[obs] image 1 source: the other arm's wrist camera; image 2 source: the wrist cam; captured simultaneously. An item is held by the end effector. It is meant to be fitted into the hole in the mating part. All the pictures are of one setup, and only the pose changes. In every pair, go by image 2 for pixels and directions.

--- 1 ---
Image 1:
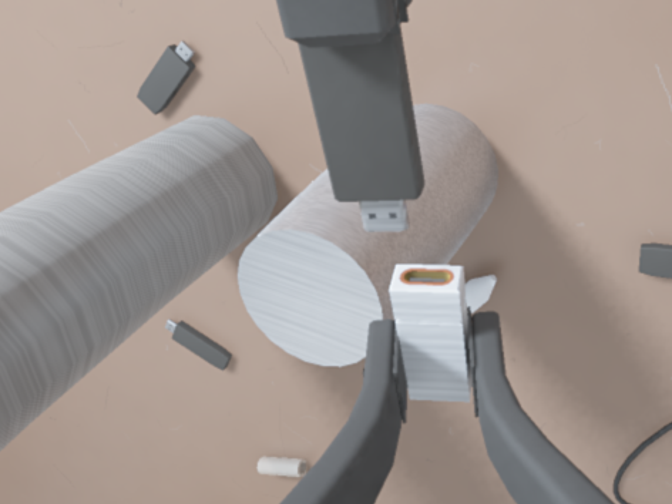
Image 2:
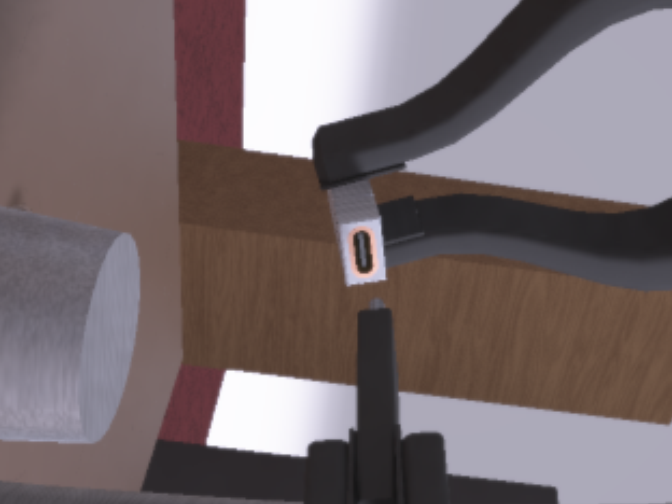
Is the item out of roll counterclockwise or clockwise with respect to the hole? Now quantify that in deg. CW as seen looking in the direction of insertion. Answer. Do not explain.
0°
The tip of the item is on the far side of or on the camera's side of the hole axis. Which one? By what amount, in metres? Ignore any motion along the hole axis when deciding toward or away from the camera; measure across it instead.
0.0058 m to the far side
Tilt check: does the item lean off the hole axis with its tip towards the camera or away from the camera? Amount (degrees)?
2° towards

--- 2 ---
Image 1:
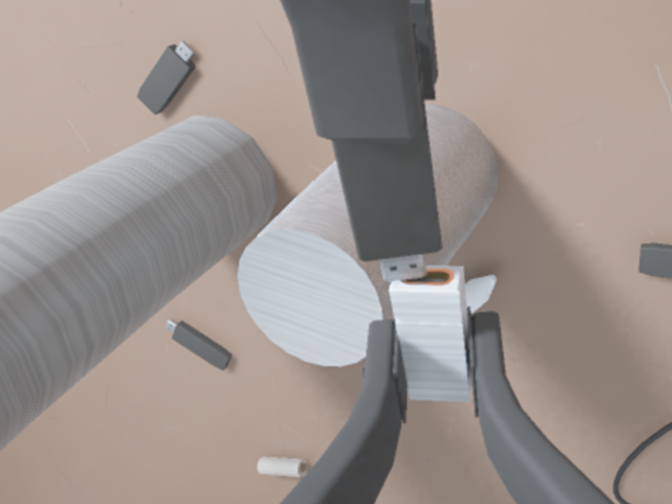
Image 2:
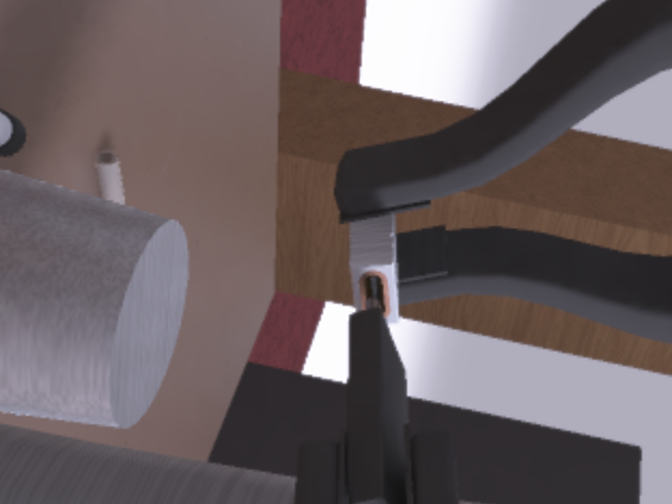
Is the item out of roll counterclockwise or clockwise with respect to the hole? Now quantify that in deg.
13° counterclockwise
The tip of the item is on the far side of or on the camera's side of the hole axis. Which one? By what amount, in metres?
0.0040 m to the far side
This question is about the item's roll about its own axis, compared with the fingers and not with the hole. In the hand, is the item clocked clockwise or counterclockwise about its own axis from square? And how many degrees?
13° counterclockwise
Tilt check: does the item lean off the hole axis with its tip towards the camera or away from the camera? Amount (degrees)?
0°

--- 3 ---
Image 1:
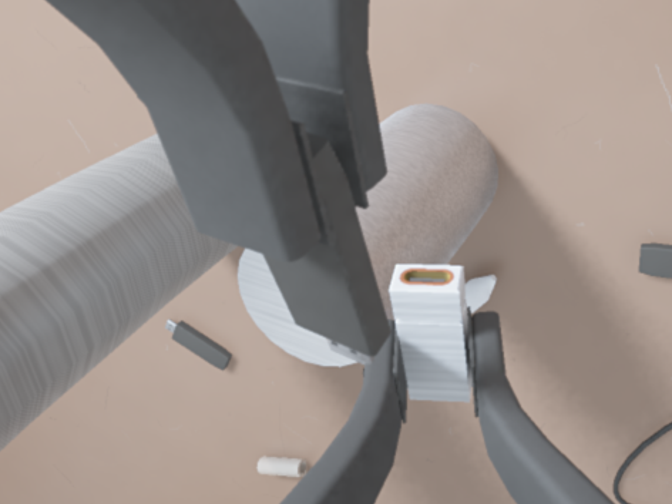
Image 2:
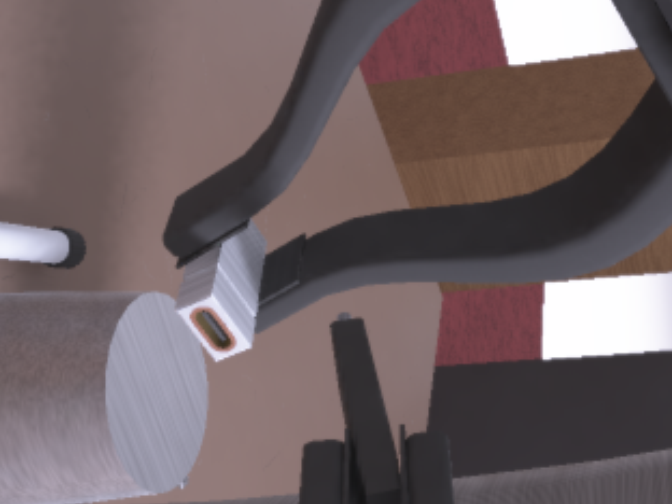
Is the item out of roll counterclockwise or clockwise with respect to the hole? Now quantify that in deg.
21° clockwise
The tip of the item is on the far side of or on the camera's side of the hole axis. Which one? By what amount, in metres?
0.0044 m to the camera's side
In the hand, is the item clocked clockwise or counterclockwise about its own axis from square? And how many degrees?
0°
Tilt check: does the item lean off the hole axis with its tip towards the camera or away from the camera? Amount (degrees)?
5° away

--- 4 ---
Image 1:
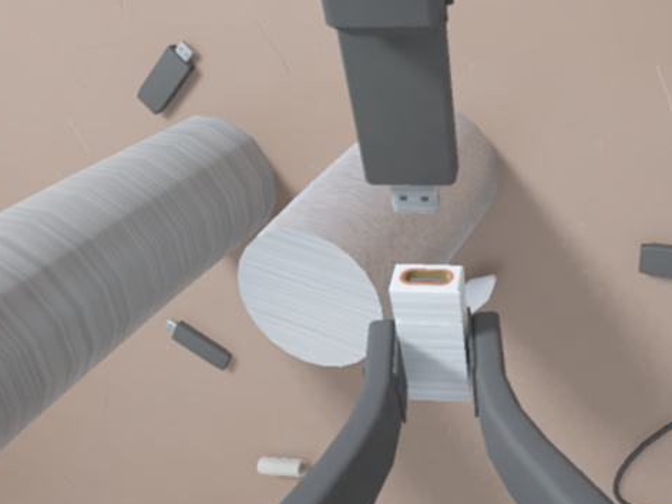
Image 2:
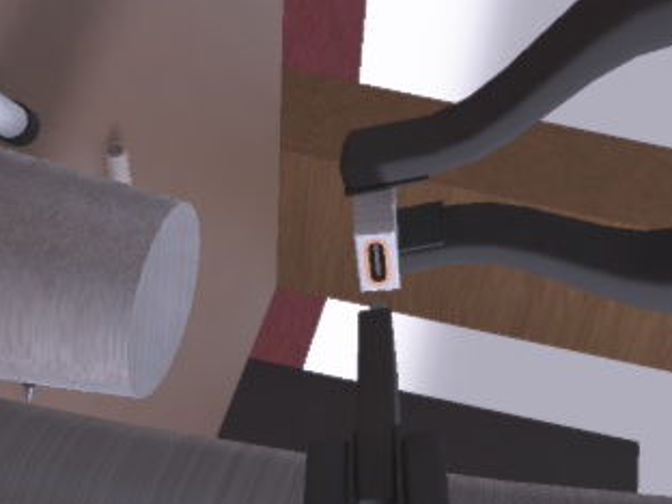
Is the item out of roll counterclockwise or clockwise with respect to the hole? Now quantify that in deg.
0°
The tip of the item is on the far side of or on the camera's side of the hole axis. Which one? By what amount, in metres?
0.0000 m
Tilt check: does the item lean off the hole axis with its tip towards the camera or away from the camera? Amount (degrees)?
0°

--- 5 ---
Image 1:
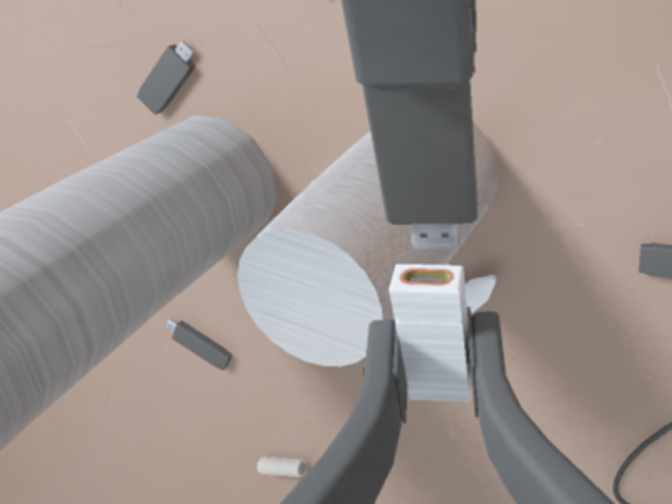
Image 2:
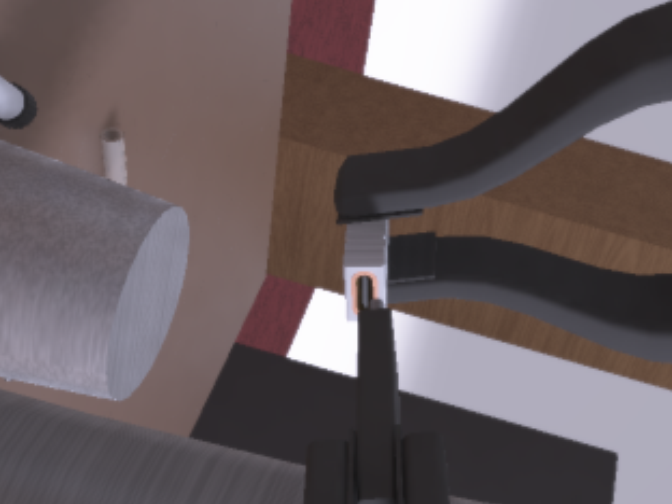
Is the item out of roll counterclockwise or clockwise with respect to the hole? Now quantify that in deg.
4° counterclockwise
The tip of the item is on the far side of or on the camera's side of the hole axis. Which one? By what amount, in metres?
0.0034 m to the camera's side
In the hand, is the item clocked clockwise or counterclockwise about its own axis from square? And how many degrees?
0°
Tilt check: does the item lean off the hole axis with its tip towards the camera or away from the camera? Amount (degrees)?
1° away

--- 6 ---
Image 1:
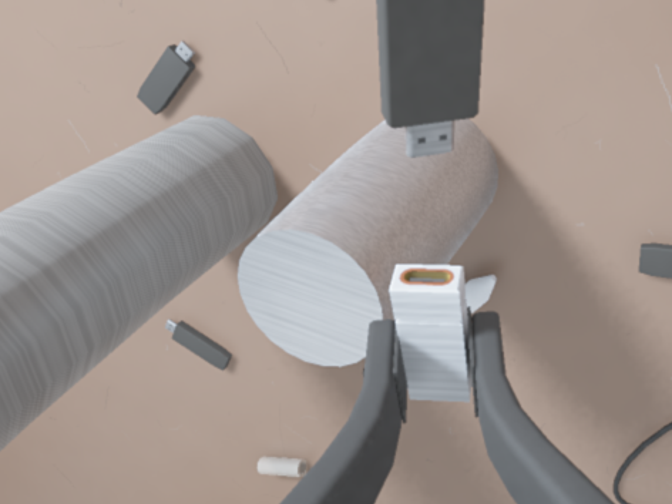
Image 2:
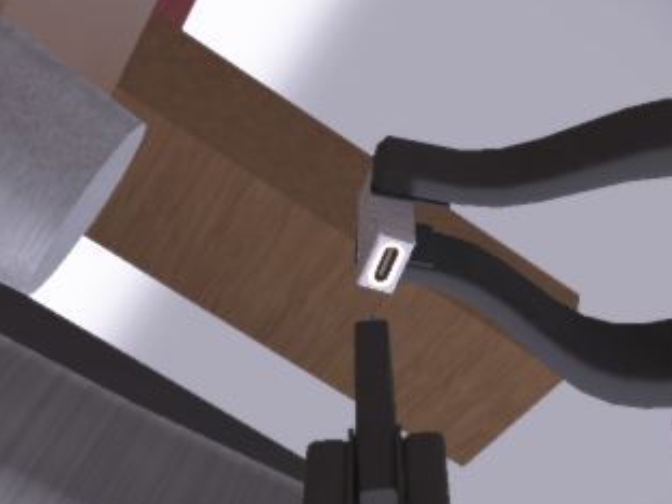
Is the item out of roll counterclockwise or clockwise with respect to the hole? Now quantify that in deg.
25° counterclockwise
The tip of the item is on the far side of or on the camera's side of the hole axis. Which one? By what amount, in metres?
0.0037 m to the camera's side
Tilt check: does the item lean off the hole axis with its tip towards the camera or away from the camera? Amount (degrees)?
6° away
